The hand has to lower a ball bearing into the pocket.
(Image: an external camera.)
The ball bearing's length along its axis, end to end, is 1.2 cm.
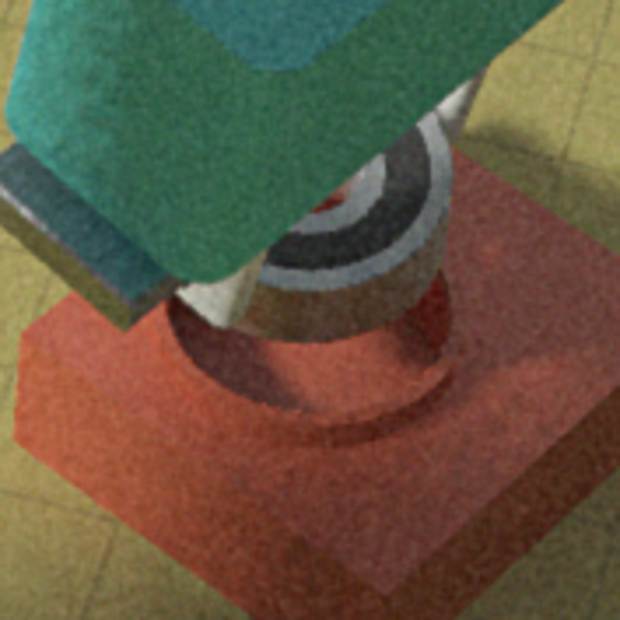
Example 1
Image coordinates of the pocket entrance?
(308, 302)
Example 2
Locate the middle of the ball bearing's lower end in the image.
(304, 225)
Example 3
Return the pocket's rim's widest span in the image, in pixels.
283 px
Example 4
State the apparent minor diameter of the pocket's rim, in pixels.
210 px
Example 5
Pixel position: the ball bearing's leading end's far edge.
(320, 111)
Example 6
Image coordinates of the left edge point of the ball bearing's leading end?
(163, 208)
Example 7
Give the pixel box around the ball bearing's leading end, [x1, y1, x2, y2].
[162, 110, 447, 343]
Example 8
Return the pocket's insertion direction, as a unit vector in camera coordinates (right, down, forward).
[0.02, 0.64, 0.77]
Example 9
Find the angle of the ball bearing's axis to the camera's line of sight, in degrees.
34°
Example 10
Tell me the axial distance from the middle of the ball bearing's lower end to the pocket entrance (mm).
12.9 mm
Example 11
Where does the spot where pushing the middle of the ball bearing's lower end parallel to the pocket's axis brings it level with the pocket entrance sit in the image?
(294, 292)
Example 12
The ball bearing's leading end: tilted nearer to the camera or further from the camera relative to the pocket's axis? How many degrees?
Further, 8°
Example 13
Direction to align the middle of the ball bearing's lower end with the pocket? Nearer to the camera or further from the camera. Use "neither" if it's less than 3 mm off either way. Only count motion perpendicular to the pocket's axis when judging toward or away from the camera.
neither
